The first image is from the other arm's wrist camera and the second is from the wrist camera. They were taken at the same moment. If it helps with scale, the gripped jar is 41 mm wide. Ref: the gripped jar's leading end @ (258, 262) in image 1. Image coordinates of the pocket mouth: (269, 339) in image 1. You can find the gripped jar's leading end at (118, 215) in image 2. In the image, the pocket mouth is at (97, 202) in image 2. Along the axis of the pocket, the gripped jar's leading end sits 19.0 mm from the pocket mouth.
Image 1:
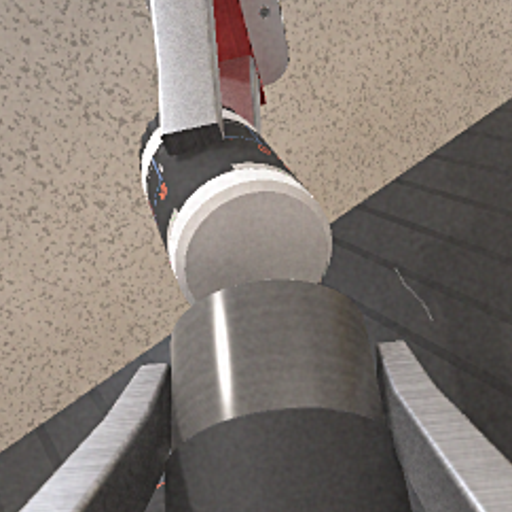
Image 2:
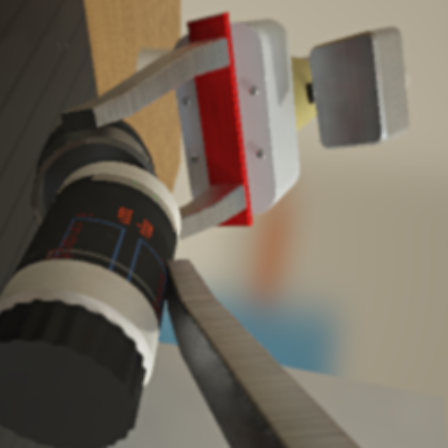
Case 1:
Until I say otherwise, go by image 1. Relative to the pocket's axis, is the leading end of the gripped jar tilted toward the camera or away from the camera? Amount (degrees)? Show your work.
Leading end at (258, 262)
50 mm back along its center line: (213, 184)
If it were straight, that would be at (244, 130)
The difference has a component of 42.1 px away from the camera
At about 2.68 px/mm, that's 42.1 / 2.68 = 15.7 mm
Its tail end leans asin(15.7 / 50) = 18° that way, so its leading end points toward the camera
=> 18° toward
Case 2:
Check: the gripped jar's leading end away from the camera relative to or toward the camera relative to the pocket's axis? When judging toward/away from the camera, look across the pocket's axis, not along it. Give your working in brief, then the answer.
Image 1: leading end at (258, 262), pocket at (269, 339)
Image 2: leading end at (118, 215), pocket at (97, 202)
Let g be the gap along the axis, d the offset away from image 1's camera, and s the offset to the right in image 1
s ≈ -0.6 mm
In image 1 it looks 19.5 mm out along the axis: 0.83 g - 0.55 d = 19.5
In image 2 it looks 6.7 mm across the axis (right is positive): -0.98 d - 0.21 s = 6.7
Solving: g = 19.0 mm, d = -6.7 mm
=> toward
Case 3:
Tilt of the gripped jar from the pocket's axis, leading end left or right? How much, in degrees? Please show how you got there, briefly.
Leading end at (258, 262)
50 mm back along its center line: (213, 184)
If it were straight, that would be at (244, 130)
The difference has a component of 37.9 px left
At about 3.35 px/mm, that's 37.9 / 3.35 = 11.3 mm
Its tail end leans asin(11.3 / 50) = 13° that way, so its leading end points right
=> 13° right
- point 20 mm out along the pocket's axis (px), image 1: (262, 275)
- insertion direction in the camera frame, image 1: [0.14, 0.84, -0.52]
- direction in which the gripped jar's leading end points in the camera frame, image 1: [0.35, 0.58, -0.73]
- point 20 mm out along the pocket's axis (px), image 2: (98, 219)
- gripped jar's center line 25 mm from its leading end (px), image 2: (100, 263)
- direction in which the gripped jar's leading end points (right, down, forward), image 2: [0.19, -0.62, 0.76]
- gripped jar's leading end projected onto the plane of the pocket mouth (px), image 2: (115, 199)
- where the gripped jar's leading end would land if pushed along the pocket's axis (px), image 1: (265, 324)
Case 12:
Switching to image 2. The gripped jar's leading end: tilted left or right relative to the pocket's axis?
right
